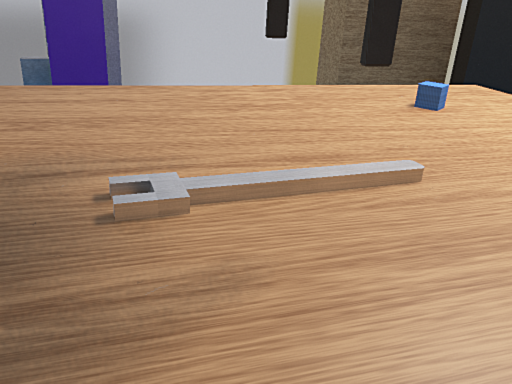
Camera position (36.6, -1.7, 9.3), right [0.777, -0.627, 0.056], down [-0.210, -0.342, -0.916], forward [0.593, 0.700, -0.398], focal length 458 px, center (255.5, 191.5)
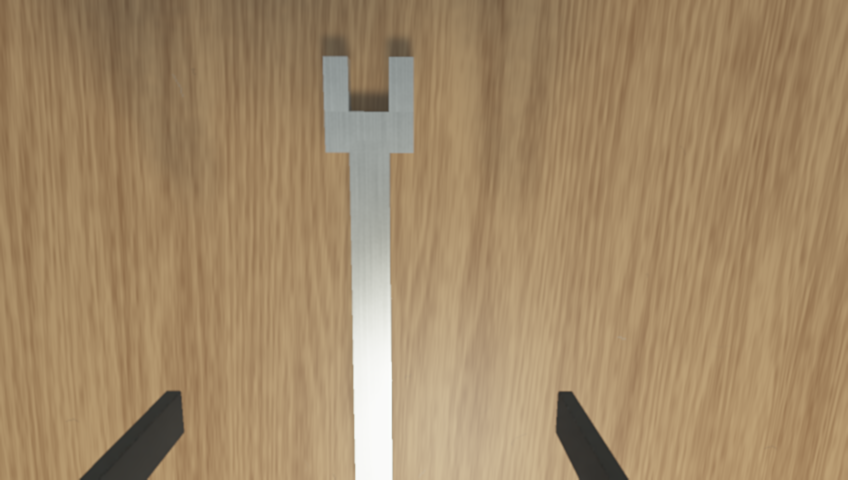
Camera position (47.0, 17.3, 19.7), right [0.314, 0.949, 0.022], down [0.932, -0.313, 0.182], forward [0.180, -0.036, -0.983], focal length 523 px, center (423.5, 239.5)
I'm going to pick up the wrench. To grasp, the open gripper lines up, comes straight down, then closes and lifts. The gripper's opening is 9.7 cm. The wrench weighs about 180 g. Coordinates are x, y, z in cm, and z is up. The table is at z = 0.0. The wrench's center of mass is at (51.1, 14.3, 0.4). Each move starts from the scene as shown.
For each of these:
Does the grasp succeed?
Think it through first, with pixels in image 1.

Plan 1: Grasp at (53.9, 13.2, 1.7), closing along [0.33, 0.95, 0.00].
Open fingertips: (289, 130) and (381, 194)
Their height above the table: 1.7 cm
Way in: clear.
Between the pads: nothing. They close 0.9 cm short of it.
Answer: No.

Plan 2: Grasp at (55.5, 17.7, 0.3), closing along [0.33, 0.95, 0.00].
Open fingertips: (260, 131) and (324, 182)
Their height above the table: 0.3 cm
Way in: a finger hits the wrench at (334, 173).
Answer: No.
